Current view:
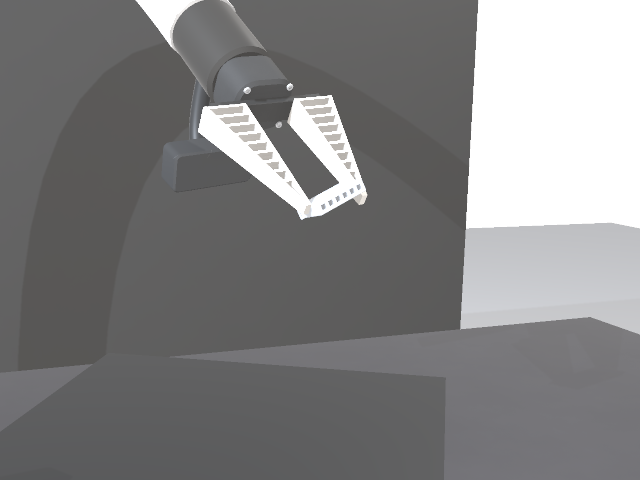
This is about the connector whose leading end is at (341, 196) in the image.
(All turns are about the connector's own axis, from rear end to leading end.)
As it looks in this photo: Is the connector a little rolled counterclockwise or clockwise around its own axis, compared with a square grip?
counterclockwise

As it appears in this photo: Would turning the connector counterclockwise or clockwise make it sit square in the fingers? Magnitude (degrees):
16 deg clockwise

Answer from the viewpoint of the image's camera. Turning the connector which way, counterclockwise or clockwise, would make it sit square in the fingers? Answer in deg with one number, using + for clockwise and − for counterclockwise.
16
